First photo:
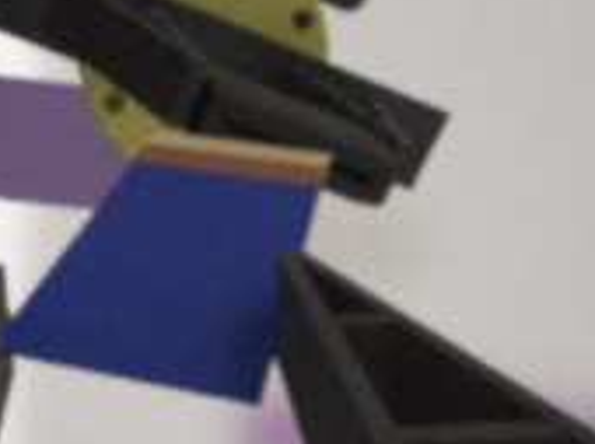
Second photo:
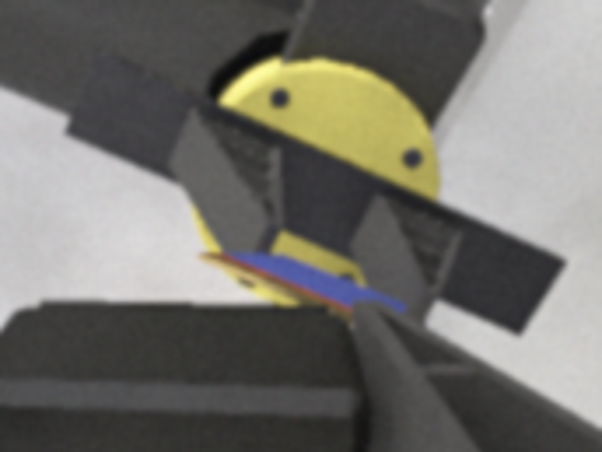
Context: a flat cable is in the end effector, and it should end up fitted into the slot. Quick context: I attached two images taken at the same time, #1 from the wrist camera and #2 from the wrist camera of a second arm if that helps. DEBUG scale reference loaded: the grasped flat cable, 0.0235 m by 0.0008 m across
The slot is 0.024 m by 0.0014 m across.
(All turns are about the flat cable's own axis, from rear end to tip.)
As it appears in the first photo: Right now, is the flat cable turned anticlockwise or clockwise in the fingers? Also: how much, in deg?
3 degrees clockwise
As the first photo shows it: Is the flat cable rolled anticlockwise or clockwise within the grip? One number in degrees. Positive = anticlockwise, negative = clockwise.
-3
